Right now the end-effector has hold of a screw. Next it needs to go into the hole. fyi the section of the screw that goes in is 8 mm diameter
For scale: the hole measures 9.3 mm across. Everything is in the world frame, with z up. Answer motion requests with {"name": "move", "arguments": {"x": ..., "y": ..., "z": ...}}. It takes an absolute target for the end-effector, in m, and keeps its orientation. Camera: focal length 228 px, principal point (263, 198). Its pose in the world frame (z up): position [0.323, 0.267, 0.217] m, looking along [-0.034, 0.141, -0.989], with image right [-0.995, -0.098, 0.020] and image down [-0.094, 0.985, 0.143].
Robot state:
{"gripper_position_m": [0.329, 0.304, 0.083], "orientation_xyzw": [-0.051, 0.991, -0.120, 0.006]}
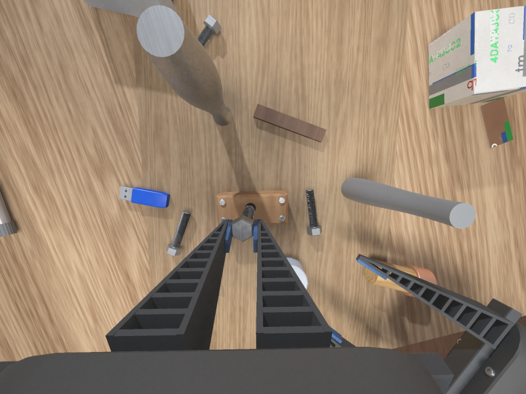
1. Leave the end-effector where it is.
{"name": "move", "arguments": {"x": 0.329, "y": 0.304, "z": 0.083}}
